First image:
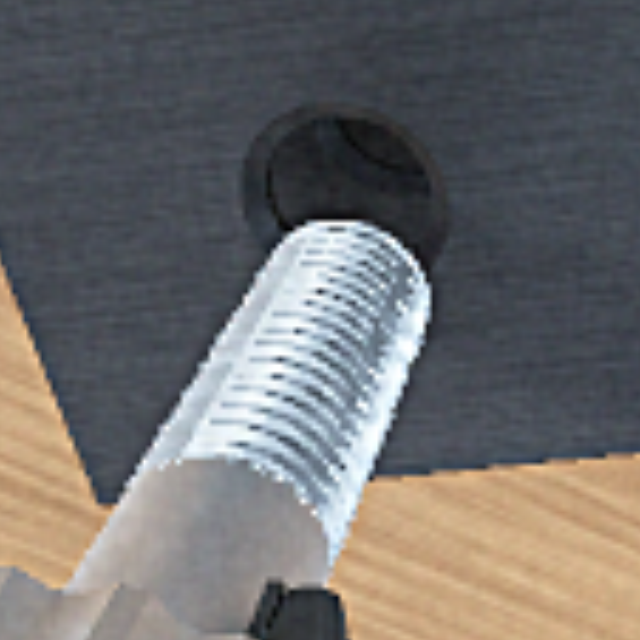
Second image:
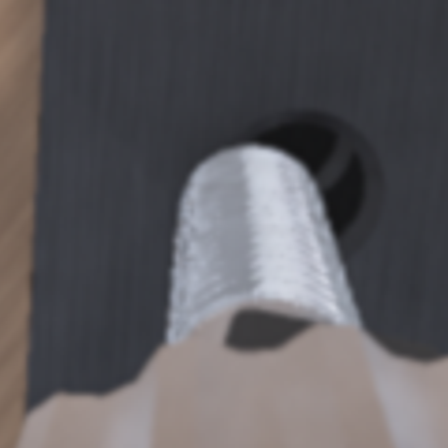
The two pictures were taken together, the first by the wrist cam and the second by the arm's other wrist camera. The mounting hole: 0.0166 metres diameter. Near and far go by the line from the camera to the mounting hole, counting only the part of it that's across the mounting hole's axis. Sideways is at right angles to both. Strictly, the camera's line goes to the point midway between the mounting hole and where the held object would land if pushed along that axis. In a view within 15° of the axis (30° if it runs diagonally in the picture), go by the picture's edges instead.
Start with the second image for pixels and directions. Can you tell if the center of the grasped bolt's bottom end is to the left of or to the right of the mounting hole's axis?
Left
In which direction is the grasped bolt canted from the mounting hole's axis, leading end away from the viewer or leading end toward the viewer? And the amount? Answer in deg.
0°
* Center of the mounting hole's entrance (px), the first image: (345, 204)
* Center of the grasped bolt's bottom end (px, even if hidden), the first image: (350, 292)
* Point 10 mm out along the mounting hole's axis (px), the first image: (322, 244)
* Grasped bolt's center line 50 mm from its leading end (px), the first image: (197, 599)
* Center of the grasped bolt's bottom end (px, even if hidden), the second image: (249, 211)
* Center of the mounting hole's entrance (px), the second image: (299, 192)
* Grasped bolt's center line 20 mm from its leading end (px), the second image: (256, 277)
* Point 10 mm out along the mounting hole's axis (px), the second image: (306, 219)
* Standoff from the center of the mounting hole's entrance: 7 mm
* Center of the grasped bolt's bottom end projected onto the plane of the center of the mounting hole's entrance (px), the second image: (247, 192)
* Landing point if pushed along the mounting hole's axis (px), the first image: (366, 261)
